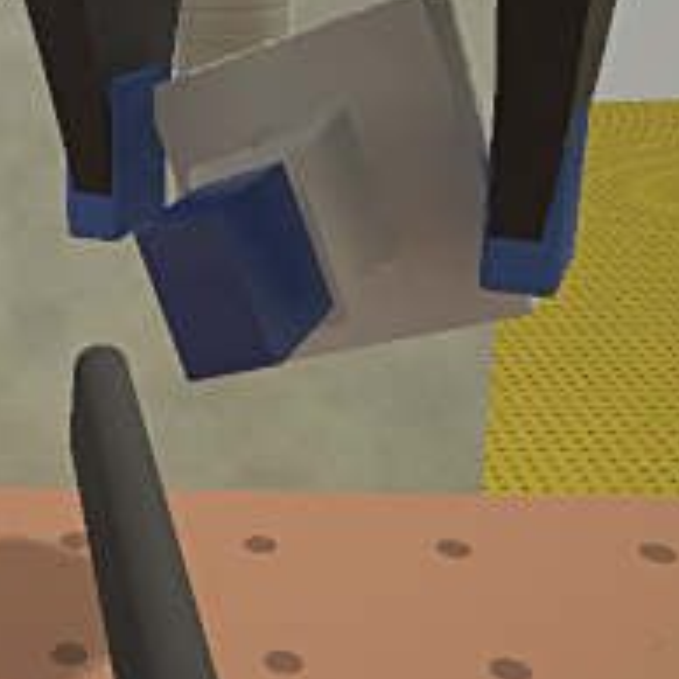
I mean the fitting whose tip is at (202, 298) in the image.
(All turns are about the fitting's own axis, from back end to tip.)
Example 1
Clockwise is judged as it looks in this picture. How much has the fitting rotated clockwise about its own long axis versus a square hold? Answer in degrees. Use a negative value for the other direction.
-21.6
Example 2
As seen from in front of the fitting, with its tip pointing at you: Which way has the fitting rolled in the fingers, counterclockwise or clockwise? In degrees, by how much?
21.6° counterclockwise
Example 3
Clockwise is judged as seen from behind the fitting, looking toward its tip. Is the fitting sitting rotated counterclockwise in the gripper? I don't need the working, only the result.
no
